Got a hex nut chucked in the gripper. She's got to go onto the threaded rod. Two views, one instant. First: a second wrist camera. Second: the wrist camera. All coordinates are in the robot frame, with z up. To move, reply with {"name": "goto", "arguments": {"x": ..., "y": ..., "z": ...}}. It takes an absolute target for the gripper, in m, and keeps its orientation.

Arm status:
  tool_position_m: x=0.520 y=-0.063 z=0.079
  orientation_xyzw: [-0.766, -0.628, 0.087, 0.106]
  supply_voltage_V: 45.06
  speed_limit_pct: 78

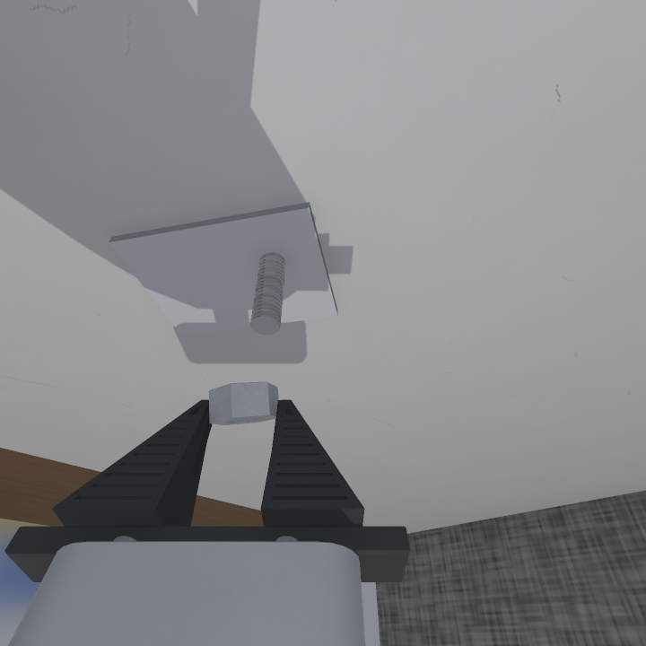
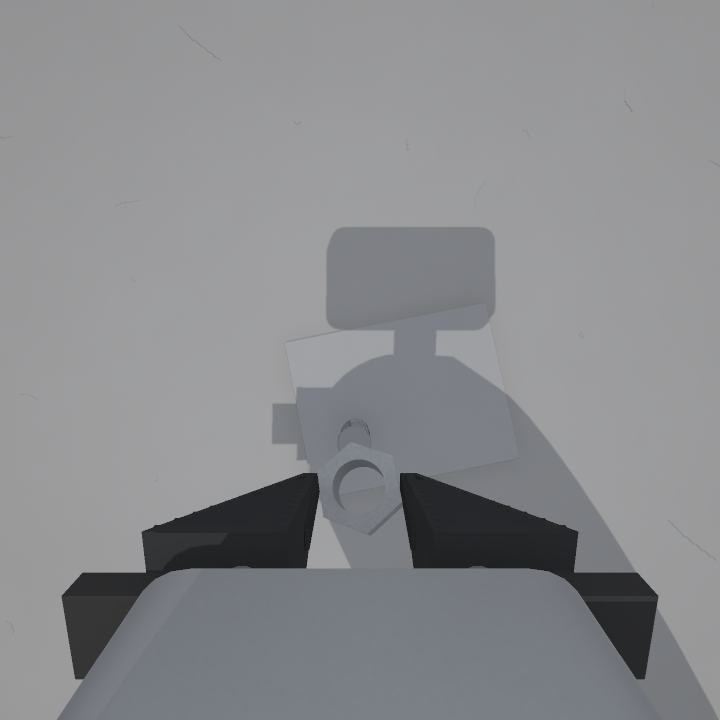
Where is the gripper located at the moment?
x=0.520 y=-0.063 z=0.079
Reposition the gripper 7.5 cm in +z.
{"name": "goto", "arguments": {"x": 0.520, "y": -0.063, "z": 0.154}}
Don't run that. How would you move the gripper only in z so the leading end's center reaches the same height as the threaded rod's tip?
{"name": "goto", "arguments": {"x": 0.520, "y": -0.063, "z": 0.047}}
